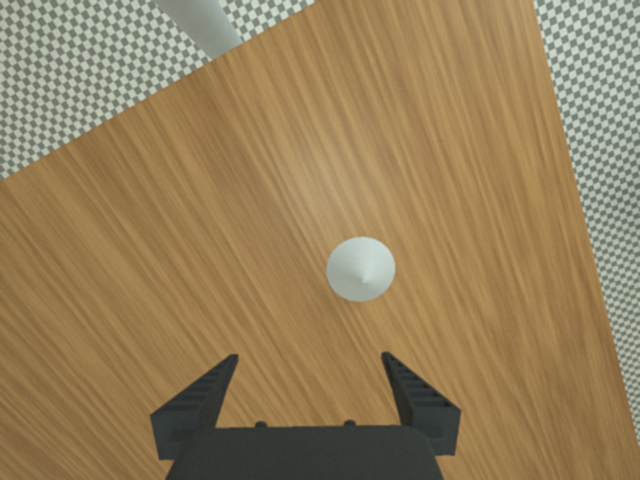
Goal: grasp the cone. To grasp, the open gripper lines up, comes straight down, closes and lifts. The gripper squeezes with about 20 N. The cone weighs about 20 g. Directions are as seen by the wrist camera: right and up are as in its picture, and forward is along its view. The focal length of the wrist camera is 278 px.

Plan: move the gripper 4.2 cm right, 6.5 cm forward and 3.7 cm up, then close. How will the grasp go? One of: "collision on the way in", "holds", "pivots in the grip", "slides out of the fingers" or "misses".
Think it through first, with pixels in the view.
Open fingertips: (313, 277) and (414, 276)
Their height above the table: 1.5 cm
Way in: clear.
The fingers overlap it by 0.8 cm from their tips.
They meet a corner or a slope.
That's too steep for friction to hold.
Answer: slides out of the fingers

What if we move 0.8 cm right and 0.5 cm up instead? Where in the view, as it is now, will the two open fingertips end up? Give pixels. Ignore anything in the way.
(251, 347) and (394, 345)

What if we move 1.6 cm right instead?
(266, 357) and (408, 355)
